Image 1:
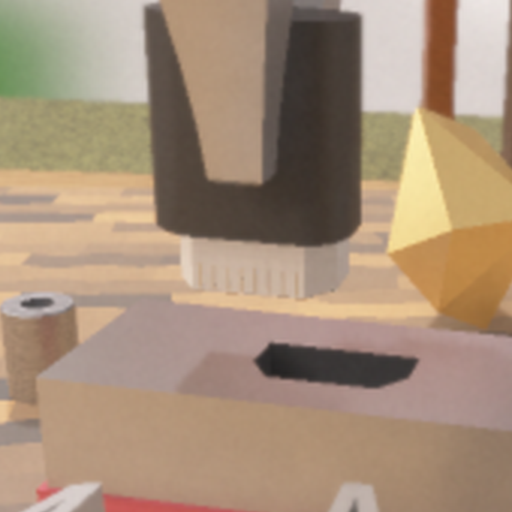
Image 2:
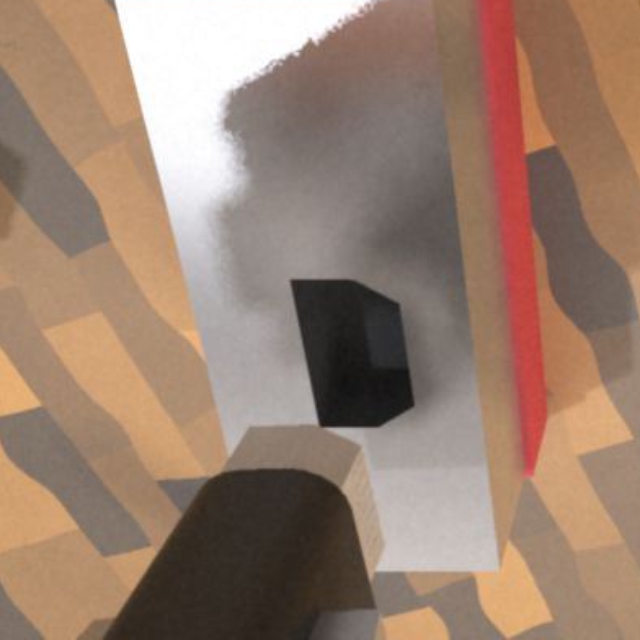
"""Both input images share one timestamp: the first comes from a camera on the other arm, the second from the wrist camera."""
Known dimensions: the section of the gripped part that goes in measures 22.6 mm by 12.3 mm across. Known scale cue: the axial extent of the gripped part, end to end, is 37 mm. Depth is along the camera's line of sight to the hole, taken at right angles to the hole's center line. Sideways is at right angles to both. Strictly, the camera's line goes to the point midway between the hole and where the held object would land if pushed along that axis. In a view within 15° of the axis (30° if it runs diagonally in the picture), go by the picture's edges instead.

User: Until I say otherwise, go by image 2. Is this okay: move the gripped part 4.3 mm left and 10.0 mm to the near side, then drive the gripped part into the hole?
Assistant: Not yet. Twist the gripped part 2 deg clockwise, as seen from its tail end. Then make that move, and push it straight in.
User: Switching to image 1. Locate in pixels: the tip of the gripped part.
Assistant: (261, 281)
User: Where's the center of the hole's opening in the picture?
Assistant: (333, 366)
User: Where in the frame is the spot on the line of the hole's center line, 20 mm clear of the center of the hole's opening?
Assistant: (333, 233)
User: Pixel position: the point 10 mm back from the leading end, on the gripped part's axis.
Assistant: (260, 214)
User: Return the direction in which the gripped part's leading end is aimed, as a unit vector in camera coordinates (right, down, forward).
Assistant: [-0.06, 0.92, 0.38]
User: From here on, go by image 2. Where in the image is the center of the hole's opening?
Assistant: (356, 356)
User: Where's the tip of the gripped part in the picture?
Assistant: (323, 497)
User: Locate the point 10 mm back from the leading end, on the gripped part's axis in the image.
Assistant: (284, 574)
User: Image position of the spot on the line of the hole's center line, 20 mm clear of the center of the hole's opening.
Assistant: (283, 488)
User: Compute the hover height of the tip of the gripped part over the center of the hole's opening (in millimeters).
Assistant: 11.5 mm
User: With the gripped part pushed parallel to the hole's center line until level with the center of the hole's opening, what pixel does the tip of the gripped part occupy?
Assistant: (359, 423)
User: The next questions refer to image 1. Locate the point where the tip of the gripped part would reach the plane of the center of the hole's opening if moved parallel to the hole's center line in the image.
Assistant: (263, 355)
